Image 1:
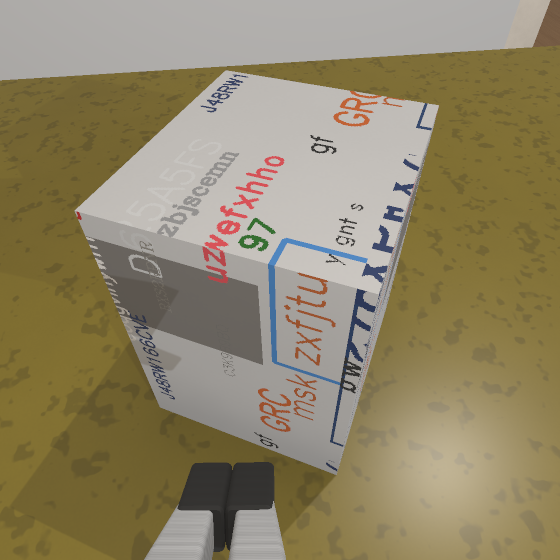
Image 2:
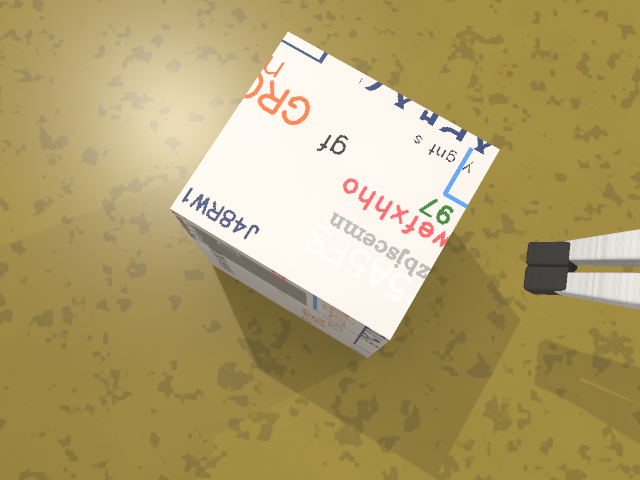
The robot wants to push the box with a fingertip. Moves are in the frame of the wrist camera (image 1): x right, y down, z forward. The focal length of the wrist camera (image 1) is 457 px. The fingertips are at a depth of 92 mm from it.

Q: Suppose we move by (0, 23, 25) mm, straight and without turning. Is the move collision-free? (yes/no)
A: yes

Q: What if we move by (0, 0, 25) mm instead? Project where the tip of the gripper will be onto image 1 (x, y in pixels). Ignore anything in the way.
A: (243, 438)

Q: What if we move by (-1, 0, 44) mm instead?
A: (244, 416)

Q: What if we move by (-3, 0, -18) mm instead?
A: (207, 528)
